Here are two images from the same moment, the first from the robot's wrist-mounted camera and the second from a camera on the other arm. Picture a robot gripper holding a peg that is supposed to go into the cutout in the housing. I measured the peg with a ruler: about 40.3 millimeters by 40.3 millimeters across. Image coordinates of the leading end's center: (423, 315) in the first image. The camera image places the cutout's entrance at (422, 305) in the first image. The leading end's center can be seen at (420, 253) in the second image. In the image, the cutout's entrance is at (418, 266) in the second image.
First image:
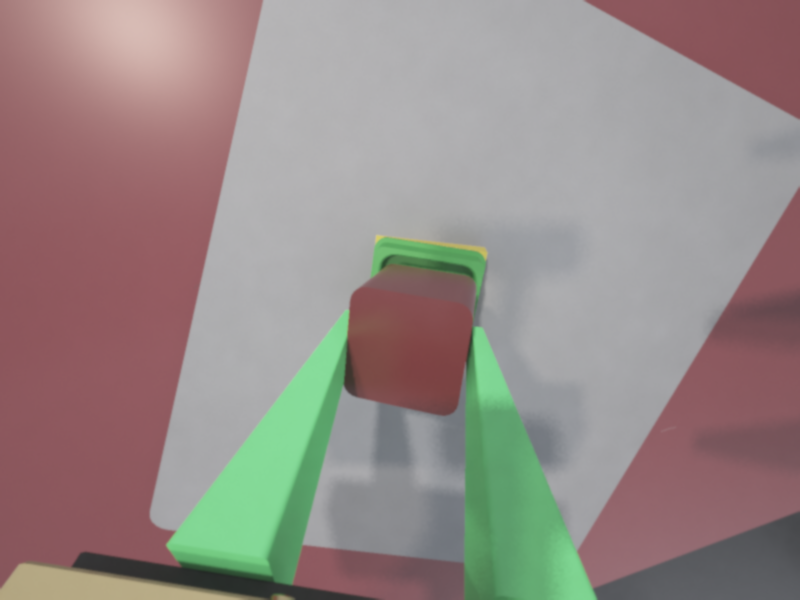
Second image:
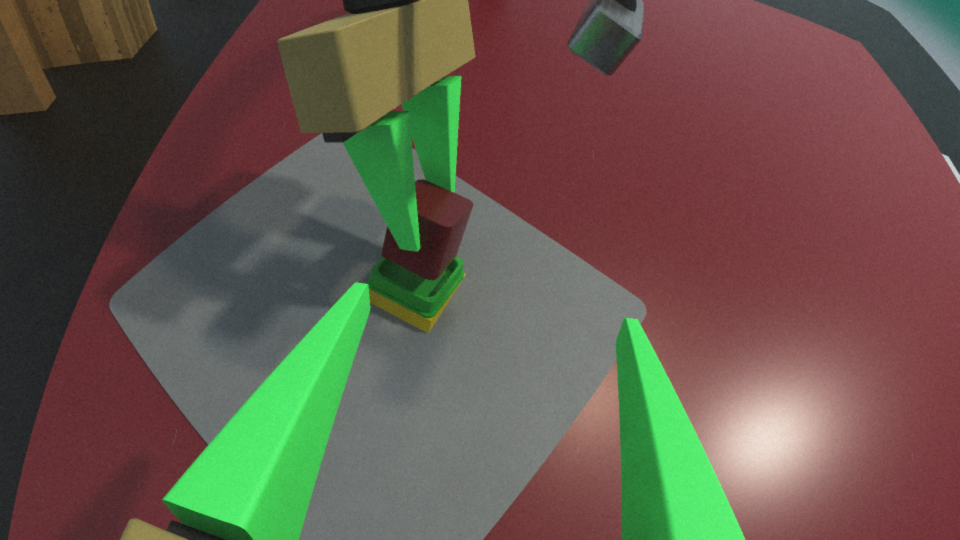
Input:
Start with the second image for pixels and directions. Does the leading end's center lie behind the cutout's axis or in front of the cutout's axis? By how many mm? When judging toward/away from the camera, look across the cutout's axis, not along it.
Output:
In front, 0.7 mm

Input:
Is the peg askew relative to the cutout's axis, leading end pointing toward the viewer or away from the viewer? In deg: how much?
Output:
Toward, 6 deg

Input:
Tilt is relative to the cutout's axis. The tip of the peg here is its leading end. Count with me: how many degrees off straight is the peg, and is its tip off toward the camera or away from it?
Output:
6 degrees, toward the camera.

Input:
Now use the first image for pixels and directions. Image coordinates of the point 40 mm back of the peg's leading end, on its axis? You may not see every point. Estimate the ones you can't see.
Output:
(404, 352)

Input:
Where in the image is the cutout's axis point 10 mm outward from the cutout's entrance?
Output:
(421, 313)

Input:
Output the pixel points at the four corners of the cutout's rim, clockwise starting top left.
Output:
(382, 253), (477, 268), (459, 354), (370, 340)

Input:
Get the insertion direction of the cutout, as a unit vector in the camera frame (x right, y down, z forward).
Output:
[0.08, -0.30, 0.95]

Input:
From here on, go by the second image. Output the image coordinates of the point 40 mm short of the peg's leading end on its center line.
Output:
(434, 202)

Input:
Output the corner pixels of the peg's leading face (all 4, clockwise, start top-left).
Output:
(378, 254), (407, 227), (459, 252), (434, 282)

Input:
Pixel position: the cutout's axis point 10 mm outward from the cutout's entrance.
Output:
(420, 255)

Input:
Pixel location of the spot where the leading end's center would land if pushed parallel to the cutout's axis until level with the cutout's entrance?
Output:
(417, 266)

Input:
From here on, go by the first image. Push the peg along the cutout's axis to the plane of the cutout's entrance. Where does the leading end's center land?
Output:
(423, 306)
